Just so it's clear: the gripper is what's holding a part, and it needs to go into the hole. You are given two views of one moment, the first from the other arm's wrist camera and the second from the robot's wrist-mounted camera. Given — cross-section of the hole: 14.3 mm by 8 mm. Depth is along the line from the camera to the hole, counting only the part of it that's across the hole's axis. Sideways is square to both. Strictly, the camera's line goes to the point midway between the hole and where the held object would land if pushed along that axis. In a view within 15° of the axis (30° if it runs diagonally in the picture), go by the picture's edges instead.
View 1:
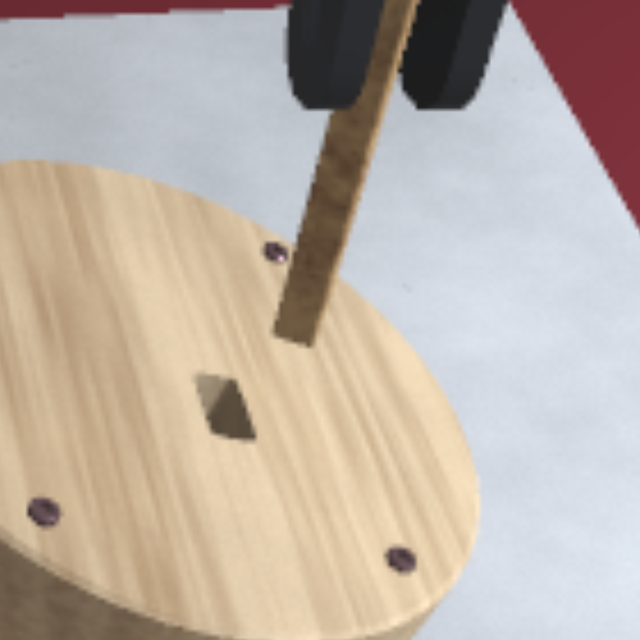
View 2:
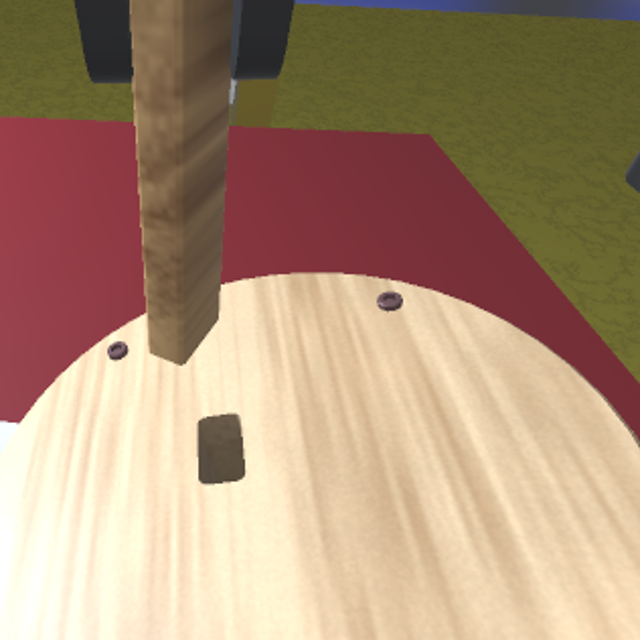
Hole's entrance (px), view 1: [224, 406]
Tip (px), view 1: [301, 316]
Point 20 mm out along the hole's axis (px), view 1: [279, 311]
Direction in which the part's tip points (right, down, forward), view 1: [-0.09, 0.74, 0.67]
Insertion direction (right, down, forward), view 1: [-0.33, 0.72, 0.61]
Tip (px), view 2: [184, 334]
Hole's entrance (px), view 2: [220, 447]
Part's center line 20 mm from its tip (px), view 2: [184, 223]
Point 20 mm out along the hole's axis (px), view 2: [193, 370]
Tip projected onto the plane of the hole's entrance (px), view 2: [216, 425]
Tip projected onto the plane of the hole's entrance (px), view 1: [234, 428]
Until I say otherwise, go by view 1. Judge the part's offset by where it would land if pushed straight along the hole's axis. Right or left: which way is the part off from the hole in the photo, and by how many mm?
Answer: Right, 3 mm
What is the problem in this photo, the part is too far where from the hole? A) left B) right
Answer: B
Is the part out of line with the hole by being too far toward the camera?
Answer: Yes
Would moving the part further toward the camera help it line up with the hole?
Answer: No
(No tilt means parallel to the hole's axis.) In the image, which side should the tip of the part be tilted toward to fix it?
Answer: Left
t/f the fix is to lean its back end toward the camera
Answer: false
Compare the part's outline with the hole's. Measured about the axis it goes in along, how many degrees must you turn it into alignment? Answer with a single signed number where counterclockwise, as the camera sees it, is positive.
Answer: +28 degrees
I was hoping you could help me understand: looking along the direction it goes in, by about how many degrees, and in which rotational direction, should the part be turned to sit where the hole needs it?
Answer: 28° counterclockwise
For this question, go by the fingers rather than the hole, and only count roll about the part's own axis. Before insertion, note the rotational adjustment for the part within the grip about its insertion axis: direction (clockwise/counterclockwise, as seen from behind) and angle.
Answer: Counterclockwise, 28°
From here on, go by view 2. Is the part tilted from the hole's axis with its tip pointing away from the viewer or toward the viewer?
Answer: Away
